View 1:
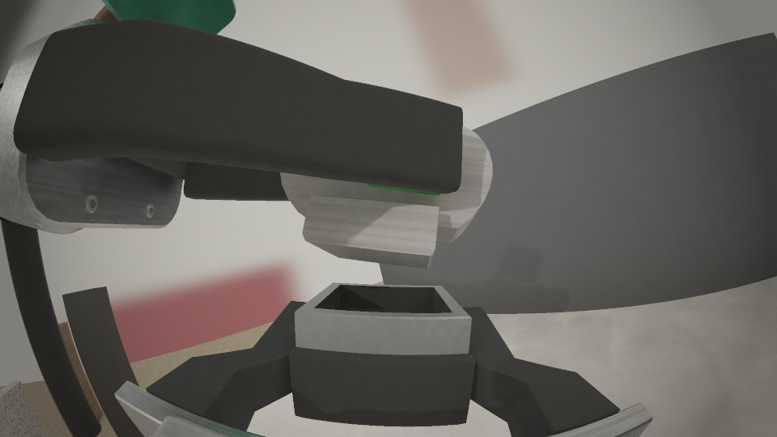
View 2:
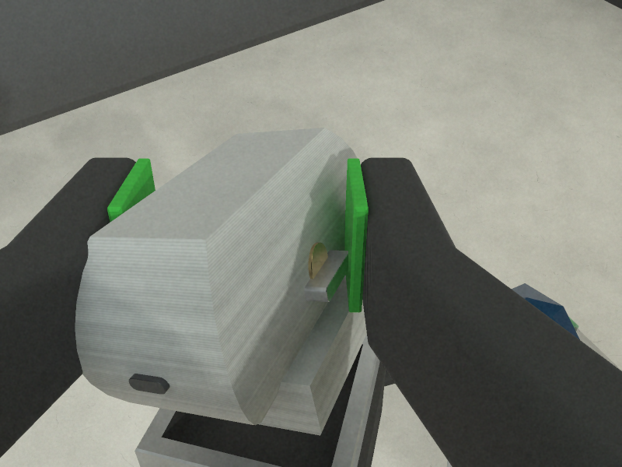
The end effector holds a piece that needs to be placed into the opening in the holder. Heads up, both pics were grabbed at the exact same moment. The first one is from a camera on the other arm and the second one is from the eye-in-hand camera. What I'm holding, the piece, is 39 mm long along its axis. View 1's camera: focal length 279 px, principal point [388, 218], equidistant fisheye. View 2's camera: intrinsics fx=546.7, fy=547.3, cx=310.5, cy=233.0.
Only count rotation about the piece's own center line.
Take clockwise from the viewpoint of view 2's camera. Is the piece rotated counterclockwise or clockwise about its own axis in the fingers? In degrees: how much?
Clockwise, 22°
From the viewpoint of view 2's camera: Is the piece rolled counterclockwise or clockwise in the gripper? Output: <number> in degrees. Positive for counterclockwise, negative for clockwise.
-22
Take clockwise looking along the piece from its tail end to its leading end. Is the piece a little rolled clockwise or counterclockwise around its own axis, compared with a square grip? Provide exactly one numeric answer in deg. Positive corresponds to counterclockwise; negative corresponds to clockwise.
-22
